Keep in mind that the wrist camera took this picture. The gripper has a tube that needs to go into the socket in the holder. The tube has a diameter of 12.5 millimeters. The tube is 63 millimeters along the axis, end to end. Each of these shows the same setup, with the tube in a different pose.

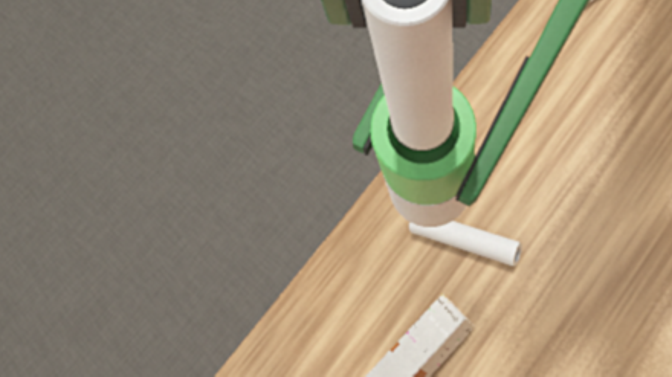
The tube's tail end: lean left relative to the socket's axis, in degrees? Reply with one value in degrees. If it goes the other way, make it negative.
0

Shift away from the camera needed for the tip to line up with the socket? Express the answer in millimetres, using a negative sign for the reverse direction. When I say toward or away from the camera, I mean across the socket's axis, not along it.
0.0

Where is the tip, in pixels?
(422, 119)

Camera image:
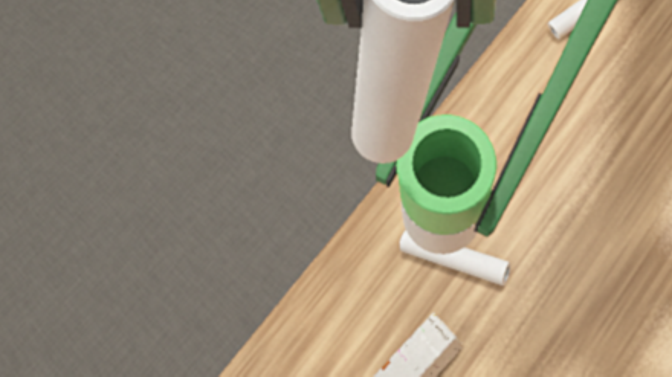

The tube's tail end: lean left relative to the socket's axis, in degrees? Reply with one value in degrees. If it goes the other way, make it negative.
-6

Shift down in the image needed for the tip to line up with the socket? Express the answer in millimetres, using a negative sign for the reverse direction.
+1.0

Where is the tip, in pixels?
(383, 132)

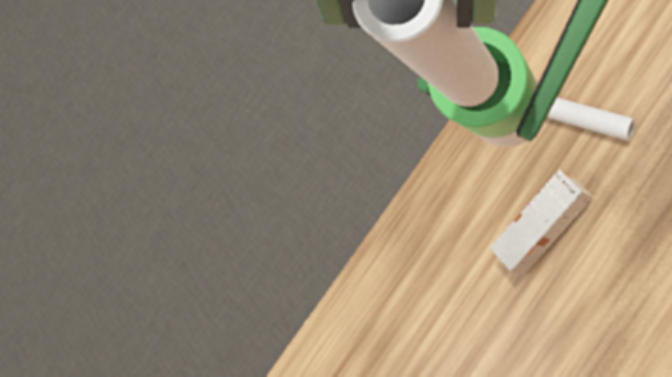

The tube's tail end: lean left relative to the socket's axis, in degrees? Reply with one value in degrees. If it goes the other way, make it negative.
-1

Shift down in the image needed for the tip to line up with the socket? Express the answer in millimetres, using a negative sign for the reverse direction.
-1.9

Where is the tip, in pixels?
(468, 75)
